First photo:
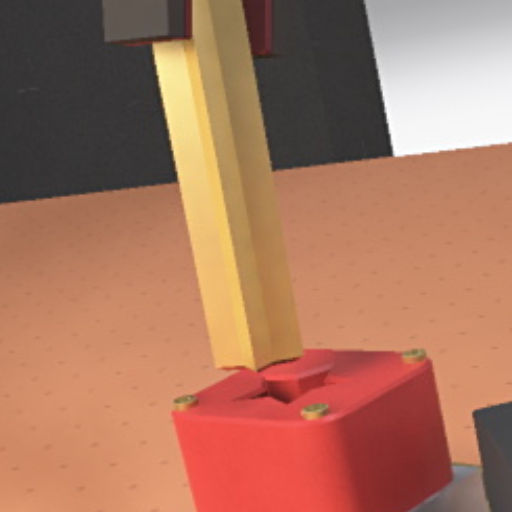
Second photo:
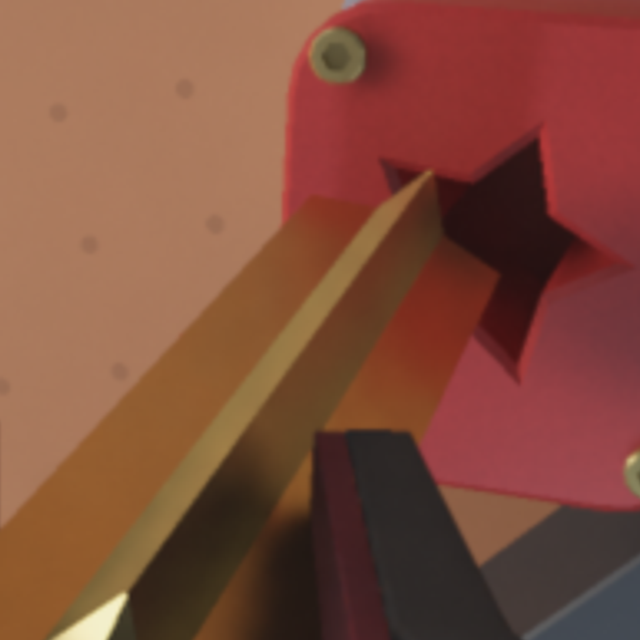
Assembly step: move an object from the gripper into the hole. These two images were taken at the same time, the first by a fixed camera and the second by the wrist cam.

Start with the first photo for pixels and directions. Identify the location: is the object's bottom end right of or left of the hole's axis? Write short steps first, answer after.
Tip at [262, 363], hole at [293, 384]
Gap along the axis ≈ 7.7 mm
Pushed straight in, it lands at [270, 396]
Its miss has a component of 25.2 px left
Scale that way ≈ 4.52 px/mm
Offset = 25.2 / 4.52 = 5.6 mm
Answer: Left

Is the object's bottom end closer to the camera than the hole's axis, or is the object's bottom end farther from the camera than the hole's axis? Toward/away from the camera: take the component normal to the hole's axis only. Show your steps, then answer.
The first photo: tip at [262, 363], hole at [293, 384]
The second photo: tip at [394, 259], hole at [487, 251]
Let g be the gap along the axis, d the offset away from the first photo's camera, and s the offset to the right in the first photo
s ≈ -5.6 mm
In the first photo it looks 6.0 mm out along the axis: 0.96 g + 0.28 d = 6.0
In the second photo it looks 5.8 mm out along the axis: 0.3 g - 0.92 d + 0.24 s = 5.8
Solving: g = 7.8 mm, d = -5.2 mm
Answer: Closer

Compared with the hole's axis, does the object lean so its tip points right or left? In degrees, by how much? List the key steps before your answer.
Tip at [262, 363]
50 mm back along its center line: [219, 132]
If it were straight, that would be at [209, 134]
The difference has a component of 10.5 px right
At about 4.83 px/mm, that's 10.5 / 4.83 = 2.2 mm
Its back end leans asin(2.2 / 50) = 3° that way, so its tip points left
Answer: 3 degrees left

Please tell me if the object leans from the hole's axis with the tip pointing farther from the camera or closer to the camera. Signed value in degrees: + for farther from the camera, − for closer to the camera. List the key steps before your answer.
If it were straight, the object would be seen about 75° from end-on
It's seen about 76° from end-on
Its back end leans 76 - 75 = 1° farther from the camera, so its tip points closer to the camera
Answer: -1
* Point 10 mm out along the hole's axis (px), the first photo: [283, 341]
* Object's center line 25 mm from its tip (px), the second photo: [341, 338]
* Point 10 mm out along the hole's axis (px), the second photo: [468, 276]
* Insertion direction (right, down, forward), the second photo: [0.35, -0.29, 0.89]
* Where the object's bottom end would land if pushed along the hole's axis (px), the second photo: [412, 240]

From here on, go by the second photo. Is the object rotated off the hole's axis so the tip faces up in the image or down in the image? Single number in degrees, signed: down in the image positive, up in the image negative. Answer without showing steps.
-1
